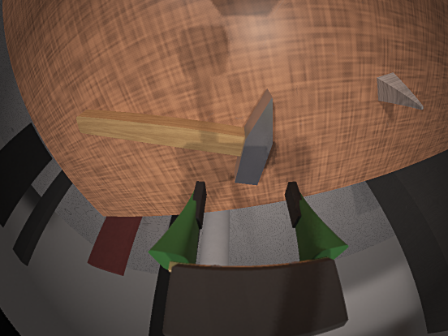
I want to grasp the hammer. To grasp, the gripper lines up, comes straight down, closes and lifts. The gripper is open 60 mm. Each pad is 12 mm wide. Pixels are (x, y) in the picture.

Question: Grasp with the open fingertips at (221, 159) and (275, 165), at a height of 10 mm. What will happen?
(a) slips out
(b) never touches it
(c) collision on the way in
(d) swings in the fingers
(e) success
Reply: e
